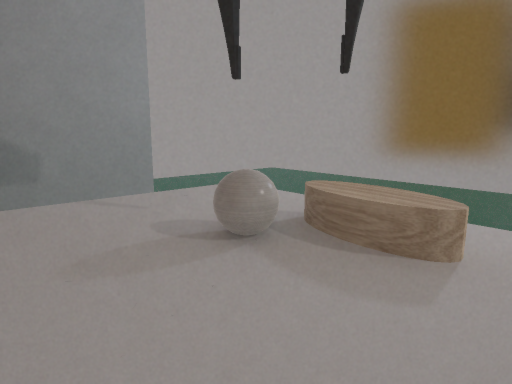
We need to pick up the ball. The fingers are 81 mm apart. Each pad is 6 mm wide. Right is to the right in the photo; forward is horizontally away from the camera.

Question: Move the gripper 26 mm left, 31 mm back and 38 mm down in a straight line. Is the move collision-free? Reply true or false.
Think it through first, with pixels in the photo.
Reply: Path of the gripper's tip: (287, 76) to (253, 124)
Height above the table: 117 mm to 80 mm
Nothing is in the way.
Answer: true
